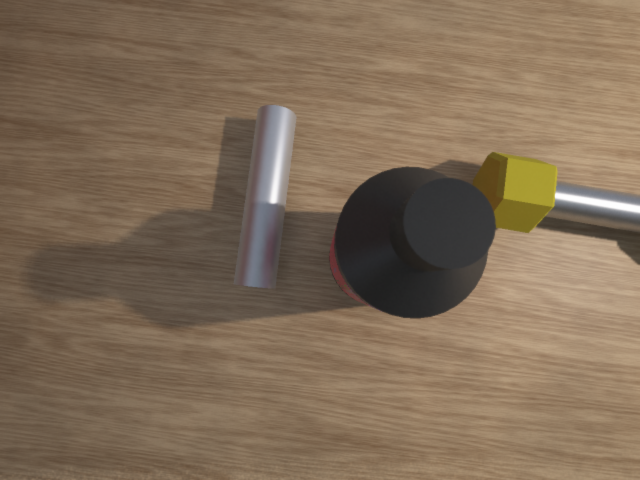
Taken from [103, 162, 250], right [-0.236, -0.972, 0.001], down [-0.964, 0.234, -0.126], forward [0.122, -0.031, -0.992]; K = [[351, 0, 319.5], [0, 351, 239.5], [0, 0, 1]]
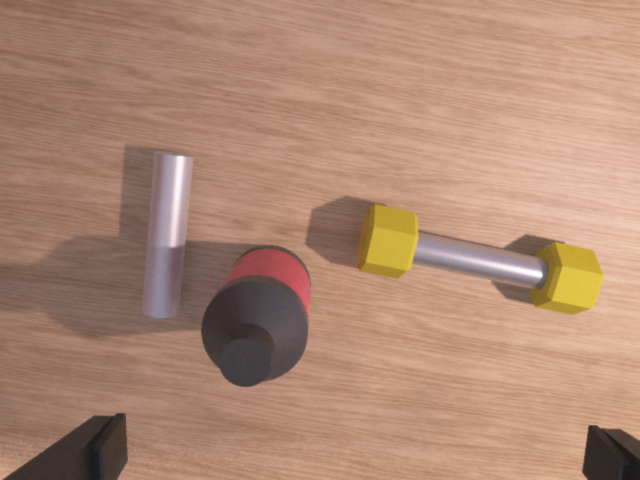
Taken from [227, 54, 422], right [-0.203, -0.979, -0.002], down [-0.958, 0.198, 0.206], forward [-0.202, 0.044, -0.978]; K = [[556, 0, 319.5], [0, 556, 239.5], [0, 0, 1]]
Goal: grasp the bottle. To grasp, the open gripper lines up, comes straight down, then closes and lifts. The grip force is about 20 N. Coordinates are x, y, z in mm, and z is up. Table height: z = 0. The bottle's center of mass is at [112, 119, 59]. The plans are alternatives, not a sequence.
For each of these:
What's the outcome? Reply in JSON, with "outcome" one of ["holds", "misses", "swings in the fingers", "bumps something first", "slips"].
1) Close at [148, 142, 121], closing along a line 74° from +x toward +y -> {"outcome": "misses"}
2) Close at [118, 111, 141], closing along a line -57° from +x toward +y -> {"outcome": "holds"}
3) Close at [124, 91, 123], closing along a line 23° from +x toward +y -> {"outcome": "misses"}
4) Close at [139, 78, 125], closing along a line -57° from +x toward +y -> {"outcome": "bumps something first"}
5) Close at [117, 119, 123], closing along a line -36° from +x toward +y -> {"outcome": "holds"}
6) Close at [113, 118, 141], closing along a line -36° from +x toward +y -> {"outcome": "holds"}
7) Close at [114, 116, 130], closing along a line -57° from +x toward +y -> {"outcome": "holds"}
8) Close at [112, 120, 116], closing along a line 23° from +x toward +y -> {"outcome": "holds"}
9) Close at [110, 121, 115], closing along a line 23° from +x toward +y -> {"outcome": "holds"}
